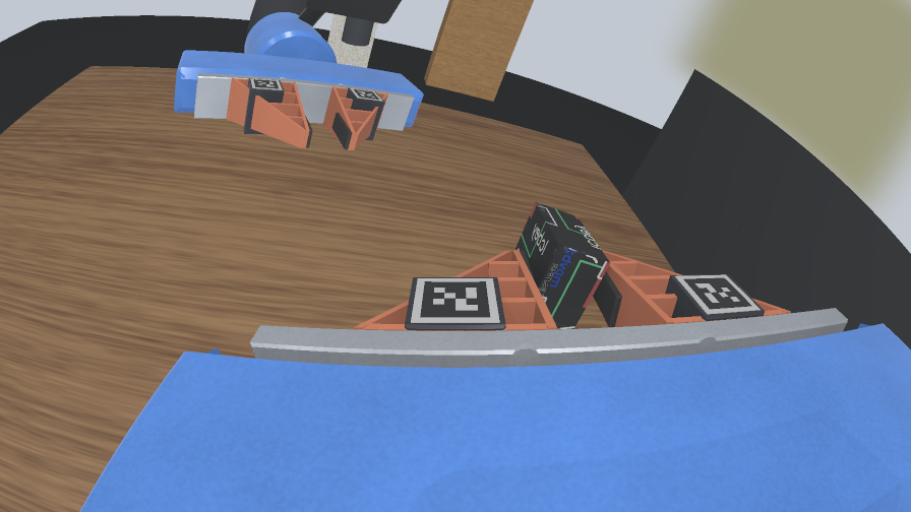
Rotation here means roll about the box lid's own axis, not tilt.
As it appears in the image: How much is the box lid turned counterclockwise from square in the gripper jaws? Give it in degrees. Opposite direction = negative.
-18
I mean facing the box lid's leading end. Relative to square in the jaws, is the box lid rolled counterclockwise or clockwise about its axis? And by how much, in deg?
18° counterclockwise
